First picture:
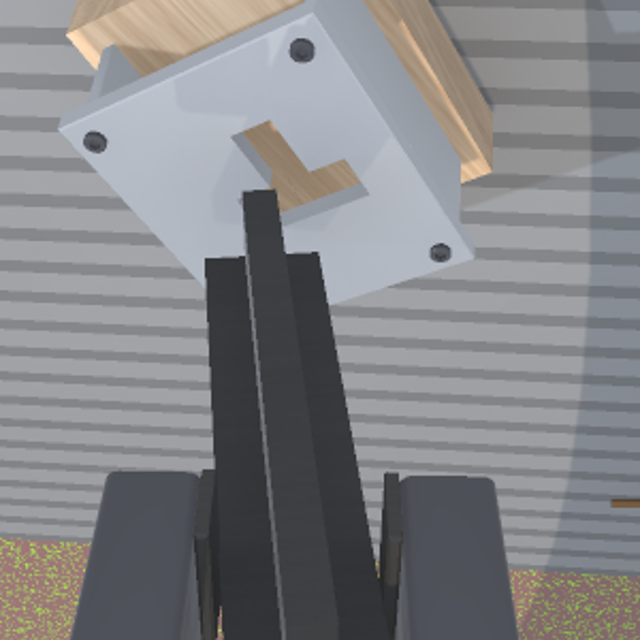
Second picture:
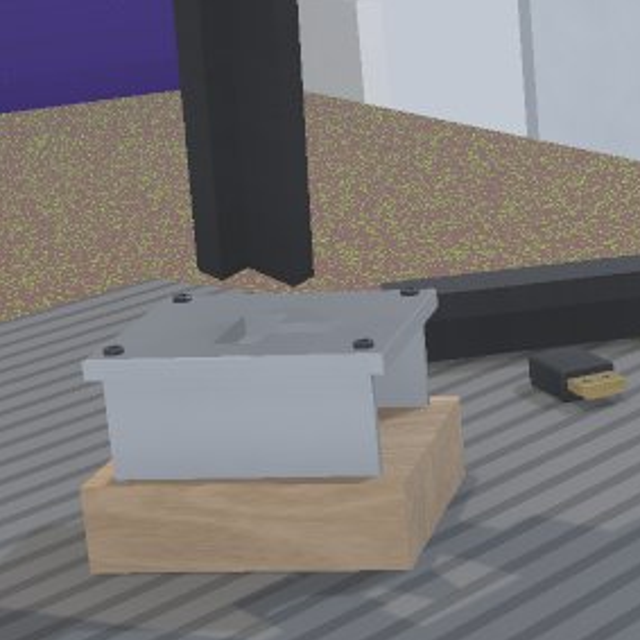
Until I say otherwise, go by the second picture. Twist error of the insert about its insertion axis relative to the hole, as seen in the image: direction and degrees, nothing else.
clockwise 30°

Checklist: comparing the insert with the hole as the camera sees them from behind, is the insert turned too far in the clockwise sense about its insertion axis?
Yes

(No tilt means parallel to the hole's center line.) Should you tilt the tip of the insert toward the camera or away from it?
toward

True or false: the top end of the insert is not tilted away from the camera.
True

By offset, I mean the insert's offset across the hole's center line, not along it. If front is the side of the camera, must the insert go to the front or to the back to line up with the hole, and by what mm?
To the front, 6.8 mm.

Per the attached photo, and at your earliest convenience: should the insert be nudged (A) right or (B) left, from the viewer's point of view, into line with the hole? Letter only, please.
A
